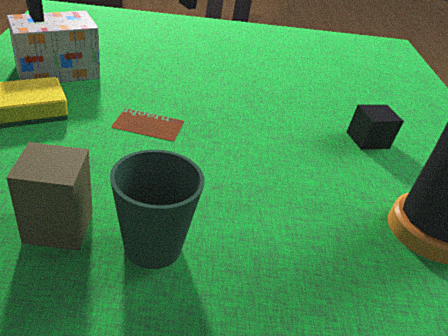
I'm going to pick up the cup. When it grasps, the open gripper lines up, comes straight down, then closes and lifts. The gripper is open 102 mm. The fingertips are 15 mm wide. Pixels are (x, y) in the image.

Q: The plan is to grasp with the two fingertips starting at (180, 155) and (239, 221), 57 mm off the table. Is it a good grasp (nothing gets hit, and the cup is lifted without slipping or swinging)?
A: No.
